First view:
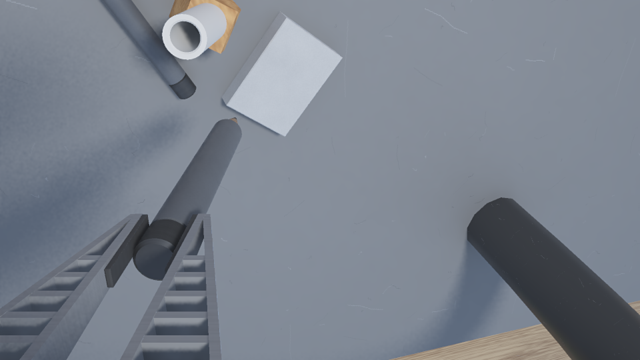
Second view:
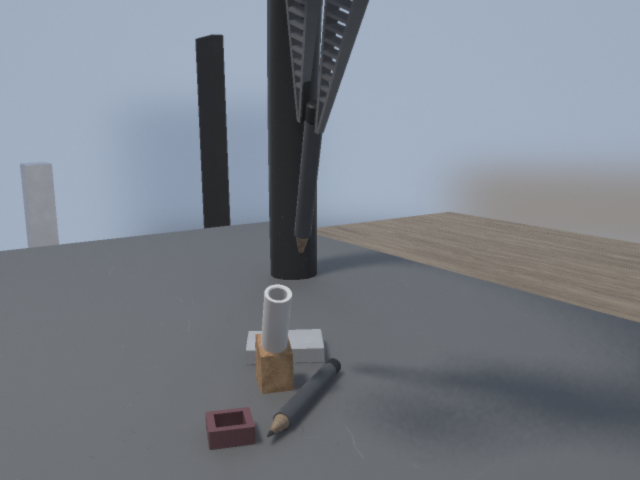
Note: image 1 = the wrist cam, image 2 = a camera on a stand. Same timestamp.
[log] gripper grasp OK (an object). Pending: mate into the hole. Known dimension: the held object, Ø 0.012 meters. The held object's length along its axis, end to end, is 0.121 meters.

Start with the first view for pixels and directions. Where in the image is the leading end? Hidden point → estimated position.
(235, 118)
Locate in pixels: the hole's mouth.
(184, 37)
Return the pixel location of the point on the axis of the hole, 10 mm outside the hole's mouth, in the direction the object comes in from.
(178, 40)
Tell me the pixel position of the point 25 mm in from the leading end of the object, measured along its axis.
(225, 136)
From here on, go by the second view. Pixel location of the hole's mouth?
(278, 293)
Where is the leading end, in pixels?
(300, 256)
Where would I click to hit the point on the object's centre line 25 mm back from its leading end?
(303, 229)
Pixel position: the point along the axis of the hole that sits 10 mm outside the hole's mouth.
(279, 282)
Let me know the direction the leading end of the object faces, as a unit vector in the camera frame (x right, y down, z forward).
[-0.10, 0.81, 0.58]
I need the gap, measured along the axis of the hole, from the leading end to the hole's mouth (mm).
4.2
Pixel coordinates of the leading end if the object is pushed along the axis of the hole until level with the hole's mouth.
(299, 261)
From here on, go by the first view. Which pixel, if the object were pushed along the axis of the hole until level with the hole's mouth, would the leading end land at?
(236, 115)
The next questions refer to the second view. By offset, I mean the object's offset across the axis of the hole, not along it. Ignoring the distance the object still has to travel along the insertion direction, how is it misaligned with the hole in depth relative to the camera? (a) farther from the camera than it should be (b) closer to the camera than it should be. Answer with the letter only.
a
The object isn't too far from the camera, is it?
Yes, it is.
